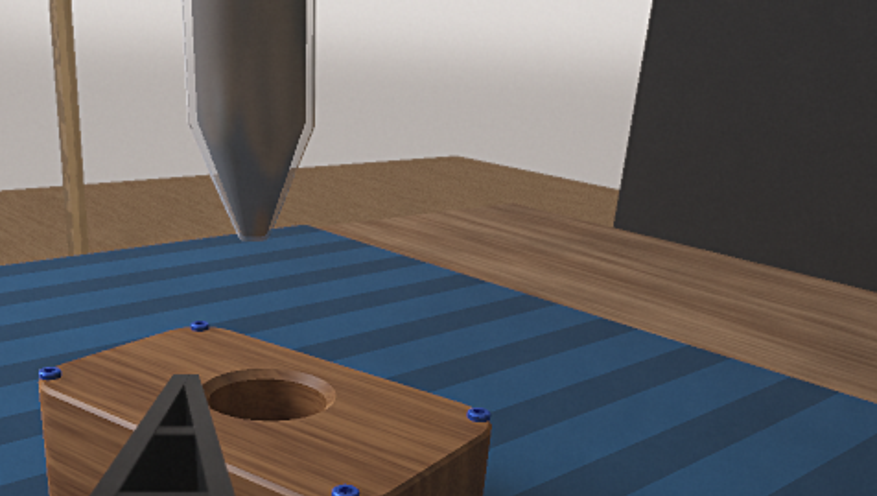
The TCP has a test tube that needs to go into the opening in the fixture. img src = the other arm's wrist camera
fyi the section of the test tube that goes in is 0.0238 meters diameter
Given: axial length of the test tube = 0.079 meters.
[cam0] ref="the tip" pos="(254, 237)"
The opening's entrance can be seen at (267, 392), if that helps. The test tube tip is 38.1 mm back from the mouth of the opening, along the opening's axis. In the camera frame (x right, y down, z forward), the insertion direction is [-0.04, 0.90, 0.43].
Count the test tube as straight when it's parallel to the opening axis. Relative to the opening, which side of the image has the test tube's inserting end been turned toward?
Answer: Right
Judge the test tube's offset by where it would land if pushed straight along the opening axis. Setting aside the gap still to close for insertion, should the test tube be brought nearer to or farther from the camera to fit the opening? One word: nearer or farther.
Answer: farther
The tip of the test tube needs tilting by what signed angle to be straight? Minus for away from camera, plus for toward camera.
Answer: +3°
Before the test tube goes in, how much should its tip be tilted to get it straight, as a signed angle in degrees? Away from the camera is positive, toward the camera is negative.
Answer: -3°
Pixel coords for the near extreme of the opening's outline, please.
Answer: (268, 417)
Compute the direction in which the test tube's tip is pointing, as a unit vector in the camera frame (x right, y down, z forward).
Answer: [-0.02, 0.88, 0.47]
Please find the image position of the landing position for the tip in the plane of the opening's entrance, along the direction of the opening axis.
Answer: (253, 414)
